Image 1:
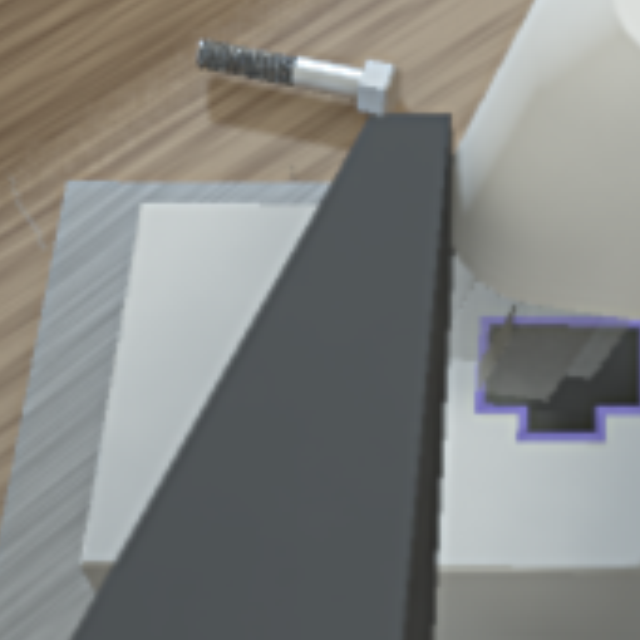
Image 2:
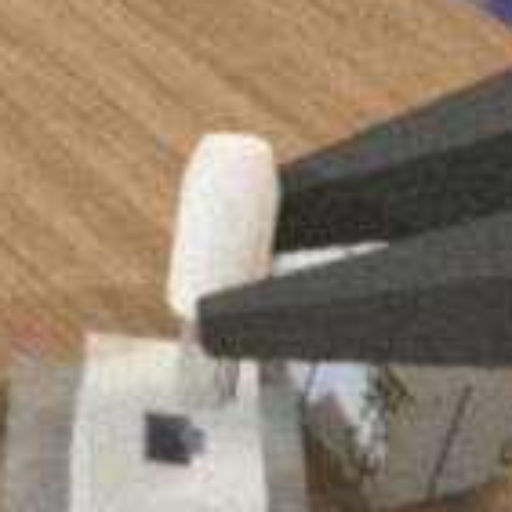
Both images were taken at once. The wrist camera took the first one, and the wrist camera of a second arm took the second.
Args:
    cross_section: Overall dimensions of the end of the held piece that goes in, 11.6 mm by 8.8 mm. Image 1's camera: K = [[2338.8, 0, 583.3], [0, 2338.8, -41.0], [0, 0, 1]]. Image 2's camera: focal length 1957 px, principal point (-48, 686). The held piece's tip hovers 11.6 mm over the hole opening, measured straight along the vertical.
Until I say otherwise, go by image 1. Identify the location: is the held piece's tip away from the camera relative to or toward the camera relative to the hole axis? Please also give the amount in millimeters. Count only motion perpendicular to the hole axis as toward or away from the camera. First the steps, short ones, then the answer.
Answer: Image 1: lower end at (512, 327), hole at (563, 365)
Image 2: lower end at (197, 398), hole at (167, 438)
Let g be the gap along the axis, d the offset away from image 1's camera, and s the offset to the right in image 1
s ≈ -3.4 mm
In image 1 it looks 3.1 mm out along the axis: 0.45 g + 0.89 d + 0.02 s = 3.1
In image 2 it looks 7.3 mm out along the axis: 0.77 g - 0.21 d + 0.6 s = 7.3
Solving: g = 11.5 mm, d = -2.3 mm
Answer: Toward, 2.3 mm

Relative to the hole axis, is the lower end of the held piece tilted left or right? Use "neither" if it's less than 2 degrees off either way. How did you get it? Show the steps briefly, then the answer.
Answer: Lower end at (512, 327)
20 mm back along its center line: (600, 186)
If it were straight, that would be at (488, 181)
The difference has a component of 110.2 px right
At about 15.51 px/mm, that's 110.2 / 15.51 = 7.1 mm
Its top leans asin(7.1 / 20) = 21° that way, so its lower end points left
Answer: Left

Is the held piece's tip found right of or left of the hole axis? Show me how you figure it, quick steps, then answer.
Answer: Lower end at (512, 327), hole at (563, 365)
Gap along the axis ≈ 11.6 mm
Pushed straight in, it lands at (523, 399)
Its miss has a component of 44.8 px left
Scale that way ≈ 13.27 px/mm
Offset = 44.8 / 13.27 = 3.4 mm
Answer: Left

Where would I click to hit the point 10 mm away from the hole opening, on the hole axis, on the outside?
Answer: (556, 302)

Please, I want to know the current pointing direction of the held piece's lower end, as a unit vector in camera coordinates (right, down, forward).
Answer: [-0.31, 0.57, 0.76]

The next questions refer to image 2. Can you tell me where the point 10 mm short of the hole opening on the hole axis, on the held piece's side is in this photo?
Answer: (178, 392)

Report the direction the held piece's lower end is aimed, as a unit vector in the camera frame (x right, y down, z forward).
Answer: [-0.09, 0.89, 0.45]

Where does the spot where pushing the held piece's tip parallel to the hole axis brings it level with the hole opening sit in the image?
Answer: (184, 452)

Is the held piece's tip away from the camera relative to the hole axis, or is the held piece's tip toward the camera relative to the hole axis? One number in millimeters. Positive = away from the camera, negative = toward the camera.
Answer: -2.4

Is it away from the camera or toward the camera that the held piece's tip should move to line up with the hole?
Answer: Away

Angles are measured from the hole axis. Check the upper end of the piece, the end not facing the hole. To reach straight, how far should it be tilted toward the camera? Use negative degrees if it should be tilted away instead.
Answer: 20°

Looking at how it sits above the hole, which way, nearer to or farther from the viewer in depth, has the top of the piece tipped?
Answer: Away from the viewer
